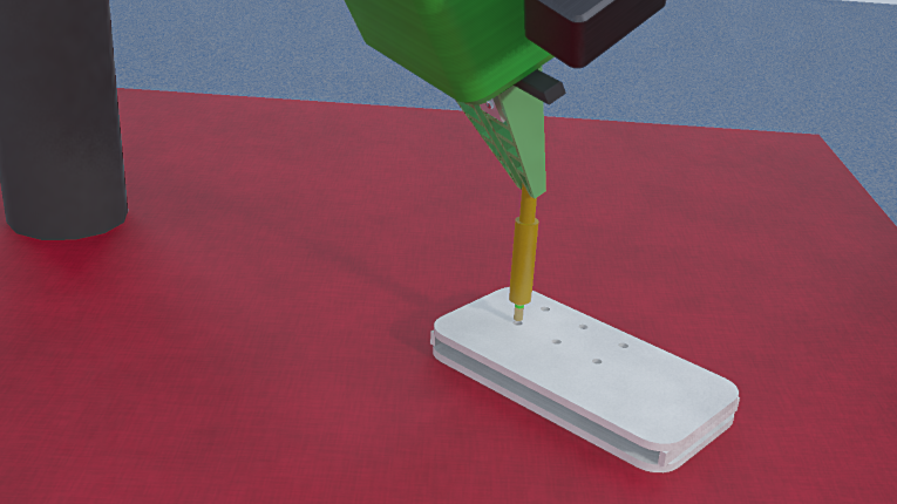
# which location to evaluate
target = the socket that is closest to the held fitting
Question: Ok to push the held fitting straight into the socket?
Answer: Yes. It's lined up and straight, so slide it straight in.
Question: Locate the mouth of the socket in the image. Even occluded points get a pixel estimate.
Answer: [517, 323]
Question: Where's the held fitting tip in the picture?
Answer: [518, 319]
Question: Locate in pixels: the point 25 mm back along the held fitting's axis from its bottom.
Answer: [522, 273]
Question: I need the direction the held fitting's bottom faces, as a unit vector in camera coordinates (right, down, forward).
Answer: [-0.07, 0.89, 0.46]
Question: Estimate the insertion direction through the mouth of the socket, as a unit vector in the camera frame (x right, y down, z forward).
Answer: [-0.08, 0.89, 0.46]
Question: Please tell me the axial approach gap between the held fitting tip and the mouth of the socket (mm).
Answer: 2.2
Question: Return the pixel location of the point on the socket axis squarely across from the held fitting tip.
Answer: [518, 319]
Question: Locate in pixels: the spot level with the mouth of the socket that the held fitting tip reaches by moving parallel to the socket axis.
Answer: [517, 322]
